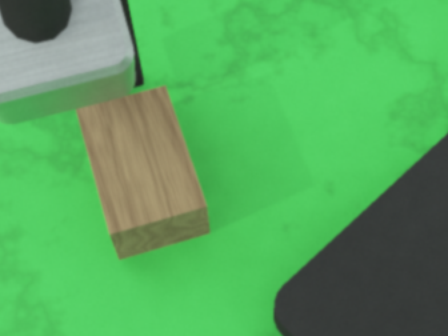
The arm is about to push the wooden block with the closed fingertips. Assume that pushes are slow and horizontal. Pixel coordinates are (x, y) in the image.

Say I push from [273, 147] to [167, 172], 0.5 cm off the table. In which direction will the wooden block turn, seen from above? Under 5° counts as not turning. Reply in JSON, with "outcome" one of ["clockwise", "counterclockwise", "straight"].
{"outcome": "straight"}
